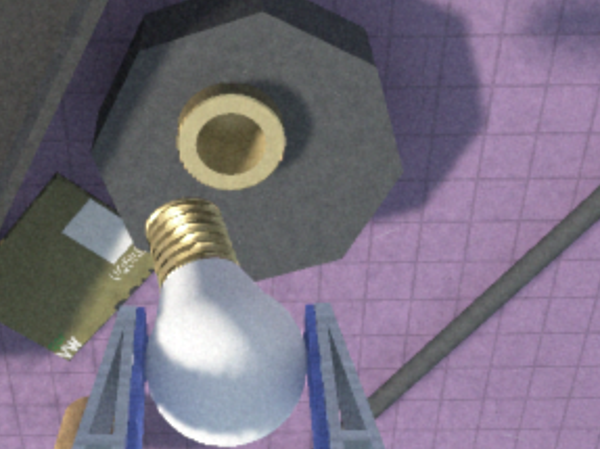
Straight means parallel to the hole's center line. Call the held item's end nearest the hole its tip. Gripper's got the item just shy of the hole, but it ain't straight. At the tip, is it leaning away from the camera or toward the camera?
Toward

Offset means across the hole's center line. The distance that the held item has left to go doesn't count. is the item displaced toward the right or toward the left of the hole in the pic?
toward the left

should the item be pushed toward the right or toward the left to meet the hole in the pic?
toward the right

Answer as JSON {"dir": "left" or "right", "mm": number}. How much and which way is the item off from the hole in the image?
{"dir": "left", "mm": 9}

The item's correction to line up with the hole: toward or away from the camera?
Away

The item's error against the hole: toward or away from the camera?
Toward

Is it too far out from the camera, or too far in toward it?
Too far in toward the camera, 8 mm.

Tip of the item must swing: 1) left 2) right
2

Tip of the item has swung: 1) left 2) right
1
